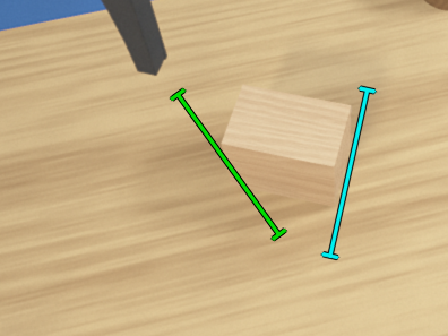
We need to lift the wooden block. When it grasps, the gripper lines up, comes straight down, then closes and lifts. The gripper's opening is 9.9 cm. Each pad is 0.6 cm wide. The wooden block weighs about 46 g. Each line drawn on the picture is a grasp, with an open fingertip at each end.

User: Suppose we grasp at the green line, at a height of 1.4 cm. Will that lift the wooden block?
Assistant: No
